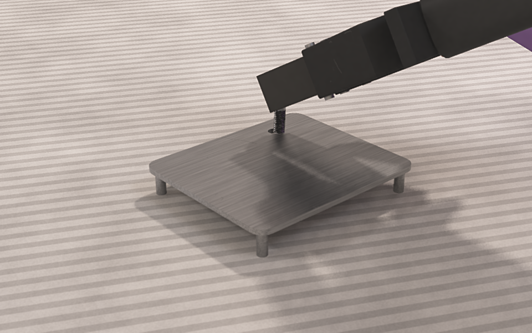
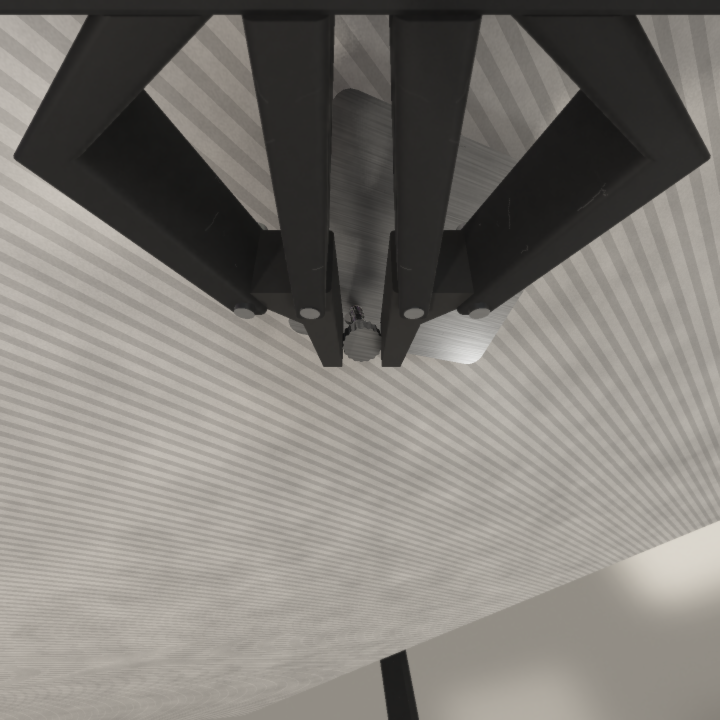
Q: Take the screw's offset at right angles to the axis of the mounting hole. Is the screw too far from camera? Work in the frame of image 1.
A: No
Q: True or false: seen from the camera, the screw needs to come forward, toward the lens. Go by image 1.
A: False
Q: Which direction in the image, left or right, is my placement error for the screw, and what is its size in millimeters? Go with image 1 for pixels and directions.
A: Right, 2.3 mm
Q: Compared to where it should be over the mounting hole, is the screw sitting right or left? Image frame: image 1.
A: right
